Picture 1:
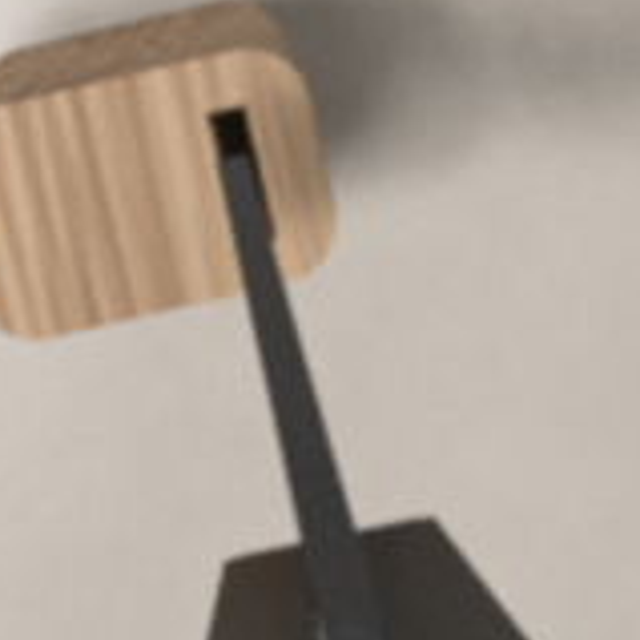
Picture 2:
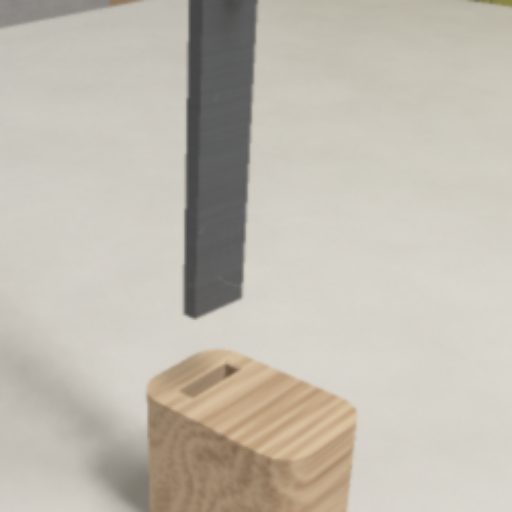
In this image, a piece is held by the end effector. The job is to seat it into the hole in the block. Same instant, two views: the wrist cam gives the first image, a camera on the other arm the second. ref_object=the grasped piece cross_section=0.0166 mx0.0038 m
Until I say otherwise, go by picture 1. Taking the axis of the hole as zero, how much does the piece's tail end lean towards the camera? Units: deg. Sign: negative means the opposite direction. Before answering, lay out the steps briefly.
If it were straight, the piece would be seen about 17° from end-on
It's seen about 20° from end-on
Its tail end leans 20 - 17 = 3° farther from the camera, so its tip points closer to the camera
Answer: -3

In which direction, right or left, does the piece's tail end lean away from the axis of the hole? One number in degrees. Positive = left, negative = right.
-1
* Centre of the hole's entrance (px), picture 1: [243, 177]
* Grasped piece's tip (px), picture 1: [245, 226]
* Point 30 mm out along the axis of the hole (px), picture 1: [260, 251]
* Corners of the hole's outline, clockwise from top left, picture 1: [208, 114], [246, 105], [278, 239], [240, 248]
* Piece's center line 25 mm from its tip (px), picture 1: [267, 310]
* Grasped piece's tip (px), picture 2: [213, 306]
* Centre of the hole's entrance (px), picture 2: [209, 378]
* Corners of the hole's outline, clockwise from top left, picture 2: [177, 389], [225, 361], [240, 368], [192, 396]
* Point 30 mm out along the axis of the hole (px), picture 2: [210, 267]
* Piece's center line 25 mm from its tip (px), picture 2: [216, 204]
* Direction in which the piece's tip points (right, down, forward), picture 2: [-0.02, 0.87, 0.50]
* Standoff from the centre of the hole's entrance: 20.1 mm
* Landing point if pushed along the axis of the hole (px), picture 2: [212, 380]
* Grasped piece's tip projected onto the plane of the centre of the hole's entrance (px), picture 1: [236, 178]
